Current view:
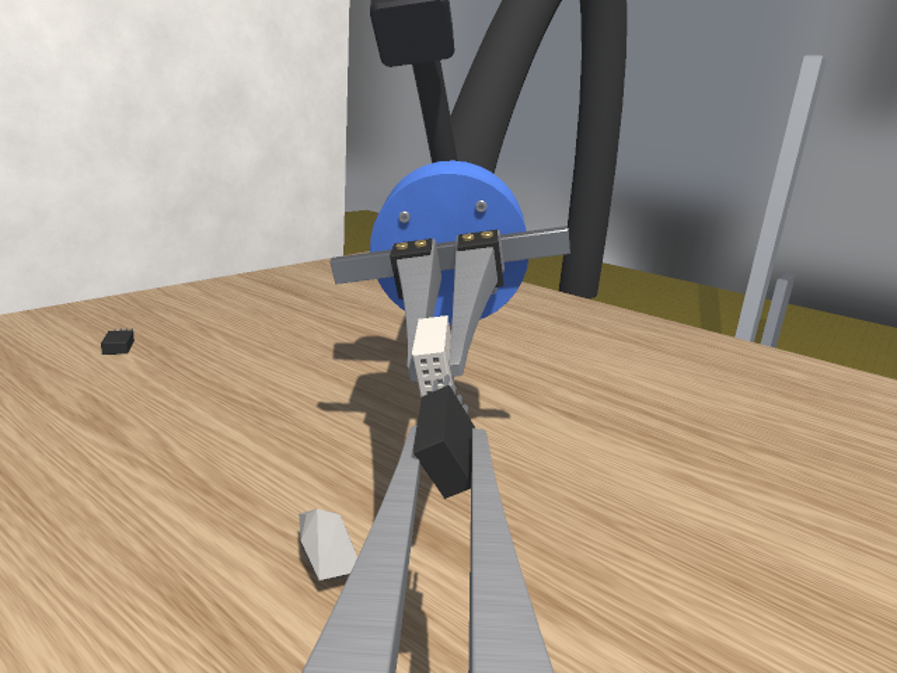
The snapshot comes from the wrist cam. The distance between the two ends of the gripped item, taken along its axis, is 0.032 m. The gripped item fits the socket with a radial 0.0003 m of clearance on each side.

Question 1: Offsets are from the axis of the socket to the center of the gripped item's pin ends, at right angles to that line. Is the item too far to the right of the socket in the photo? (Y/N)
Y
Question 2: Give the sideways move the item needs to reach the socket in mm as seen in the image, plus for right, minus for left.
-5.4 mm
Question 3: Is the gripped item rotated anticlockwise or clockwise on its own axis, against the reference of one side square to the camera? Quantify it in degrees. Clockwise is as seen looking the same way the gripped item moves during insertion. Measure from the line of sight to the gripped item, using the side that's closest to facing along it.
32° anticlockwise
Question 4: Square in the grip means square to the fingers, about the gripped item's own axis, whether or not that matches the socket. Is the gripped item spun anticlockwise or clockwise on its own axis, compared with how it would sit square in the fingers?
anticlockwise
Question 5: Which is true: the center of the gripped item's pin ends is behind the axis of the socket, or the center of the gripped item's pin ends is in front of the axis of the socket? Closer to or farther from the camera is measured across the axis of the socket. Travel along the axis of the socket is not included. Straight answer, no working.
behind
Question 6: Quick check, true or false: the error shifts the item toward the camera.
False
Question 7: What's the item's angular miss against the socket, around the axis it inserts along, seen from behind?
19 degrees counterclockwise
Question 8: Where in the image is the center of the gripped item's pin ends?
(450, 394)
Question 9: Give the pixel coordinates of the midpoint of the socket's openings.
(432, 377)
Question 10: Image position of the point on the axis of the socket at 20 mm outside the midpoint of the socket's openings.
(427, 417)
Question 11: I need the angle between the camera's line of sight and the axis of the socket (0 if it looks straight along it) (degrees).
31
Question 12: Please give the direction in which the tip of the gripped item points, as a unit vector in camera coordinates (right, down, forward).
[0.04, -0.42, 0.90]
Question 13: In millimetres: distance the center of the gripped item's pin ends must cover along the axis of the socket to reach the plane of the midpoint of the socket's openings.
6.5 mm
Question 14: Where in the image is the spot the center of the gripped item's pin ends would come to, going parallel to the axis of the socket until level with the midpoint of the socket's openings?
(451, 381)
